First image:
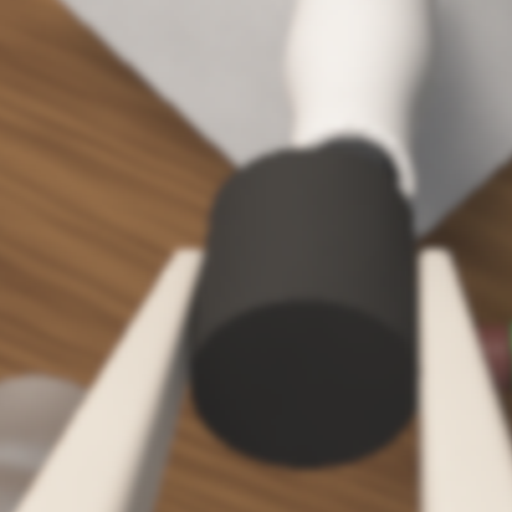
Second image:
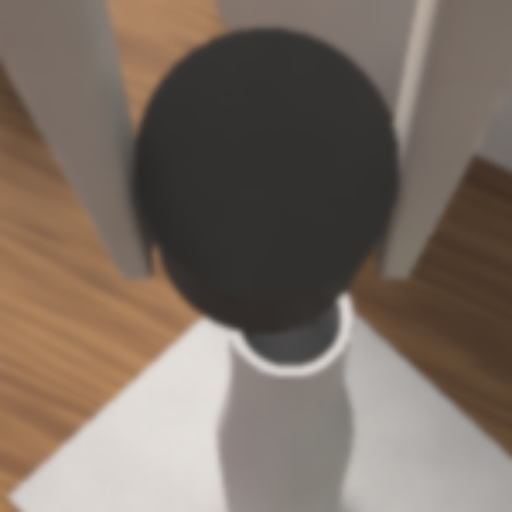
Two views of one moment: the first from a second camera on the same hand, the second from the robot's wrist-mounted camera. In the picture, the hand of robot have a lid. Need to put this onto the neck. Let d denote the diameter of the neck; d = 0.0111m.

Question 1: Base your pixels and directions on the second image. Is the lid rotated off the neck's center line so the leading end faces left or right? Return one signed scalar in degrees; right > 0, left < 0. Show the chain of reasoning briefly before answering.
Leading end at x=261, y=228
10 mm back along its center line: x=264, y=195
If it were straight, that would be at x=260, y=155
The difference has a component of 5.4 px right
At about 14.87 px/mm, that's 5.4 / 14.87 = 0.4 mm
Its back end leans asin(0.4 / 10) = 2° that way, so its leading end points left
Final answer: -2
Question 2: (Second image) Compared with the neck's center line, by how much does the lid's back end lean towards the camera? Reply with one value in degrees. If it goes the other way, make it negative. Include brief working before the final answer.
If it were straight, the lid would be seen about 28° from end-on
It's seen about 12° from end-on
Its back end leans 28 - 12 = 16° closer to the camera, so its leading end points farther from the camera
Final answer: 16
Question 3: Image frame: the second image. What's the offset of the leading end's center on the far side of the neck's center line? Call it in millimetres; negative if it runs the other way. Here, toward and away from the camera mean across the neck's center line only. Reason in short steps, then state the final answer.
The second image: leading end at x=261, y=228, neck at x=290, y=318
The first image: leading end at x=311, y=226, neck at x=349, y=185
Let g be the gap along the axis, d the offset away from the second image's camera, and s the offset to the right in the second image
s ≈ -2.5 mm
In the second image it looks 6.6 mm out along the axis: 0.4 g + 0.91 d + 0.03 s = 6.6
In the first image it looks 3.5 mm out along the axis: 0.38 g - 0.92 d - 0.07 s = 3.5
Solving: g = 12.8 mm, d = 1.7 mm
Final answer: 1.7
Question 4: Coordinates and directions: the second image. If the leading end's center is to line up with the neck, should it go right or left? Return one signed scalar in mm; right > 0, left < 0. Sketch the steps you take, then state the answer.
Leading end at x=261, y=228, neck at x=290, y=318
Gap along the axis ≈ 12.9 mm
Pushed straight on, it lands at x=262, y=300
Its miss has a component of 28.4 px left
Scale that way ≈ 11.42 px/mm
Offset = 28.4 / 11.42 = 2.5 mm
Final answer: 2.5
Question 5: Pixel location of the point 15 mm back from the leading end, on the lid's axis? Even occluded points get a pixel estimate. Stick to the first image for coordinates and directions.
x=306, y=363
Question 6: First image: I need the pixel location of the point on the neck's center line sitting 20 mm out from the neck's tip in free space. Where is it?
x=339, y=287
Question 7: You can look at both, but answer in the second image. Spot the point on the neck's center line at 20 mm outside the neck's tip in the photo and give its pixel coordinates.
x=295, y=200
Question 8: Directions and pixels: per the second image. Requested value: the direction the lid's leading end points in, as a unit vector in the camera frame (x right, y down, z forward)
[-0.05, -0.07, 1.00]
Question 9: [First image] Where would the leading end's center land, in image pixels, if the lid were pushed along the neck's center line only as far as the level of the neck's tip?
x=320, y=166
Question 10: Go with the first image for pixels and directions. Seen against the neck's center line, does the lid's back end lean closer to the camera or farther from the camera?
Farther
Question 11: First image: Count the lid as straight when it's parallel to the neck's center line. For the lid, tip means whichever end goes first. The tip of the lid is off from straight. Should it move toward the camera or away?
away
